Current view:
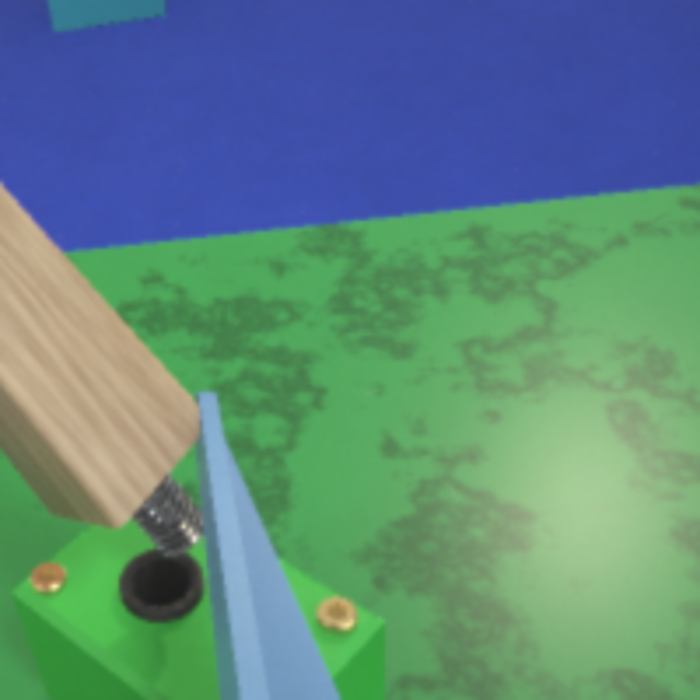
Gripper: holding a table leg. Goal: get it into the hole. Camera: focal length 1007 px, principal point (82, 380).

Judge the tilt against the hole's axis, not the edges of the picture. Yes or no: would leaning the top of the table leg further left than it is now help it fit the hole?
no
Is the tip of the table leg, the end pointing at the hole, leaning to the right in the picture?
Yes
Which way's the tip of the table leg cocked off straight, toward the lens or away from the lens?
Toward
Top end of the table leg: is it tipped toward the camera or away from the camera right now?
away
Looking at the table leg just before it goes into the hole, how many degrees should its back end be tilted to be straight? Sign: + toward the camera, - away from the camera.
+15.5°
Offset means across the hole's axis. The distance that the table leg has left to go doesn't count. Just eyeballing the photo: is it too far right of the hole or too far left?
It's too far right.
